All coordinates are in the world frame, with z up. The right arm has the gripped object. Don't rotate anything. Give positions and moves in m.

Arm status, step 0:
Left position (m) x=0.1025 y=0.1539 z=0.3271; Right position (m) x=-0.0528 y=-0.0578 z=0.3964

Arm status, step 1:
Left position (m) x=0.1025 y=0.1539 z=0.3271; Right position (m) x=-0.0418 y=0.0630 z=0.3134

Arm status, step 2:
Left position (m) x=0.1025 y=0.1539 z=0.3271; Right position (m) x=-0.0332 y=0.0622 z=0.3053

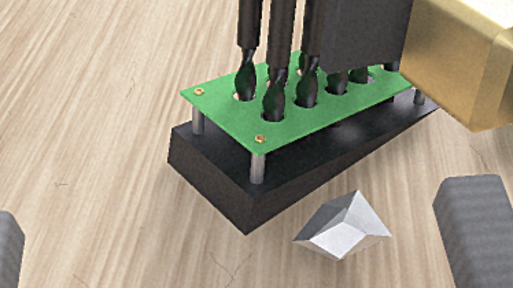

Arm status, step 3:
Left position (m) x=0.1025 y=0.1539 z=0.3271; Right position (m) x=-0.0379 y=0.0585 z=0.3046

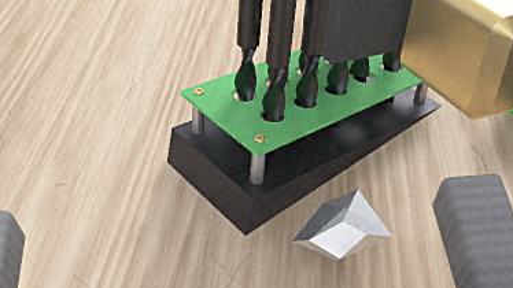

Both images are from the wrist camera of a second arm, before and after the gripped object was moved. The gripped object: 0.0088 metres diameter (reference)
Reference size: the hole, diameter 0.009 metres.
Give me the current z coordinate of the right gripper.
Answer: 0.3046

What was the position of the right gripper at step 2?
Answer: x=-0.0332 y=0.0622 z=0.3053
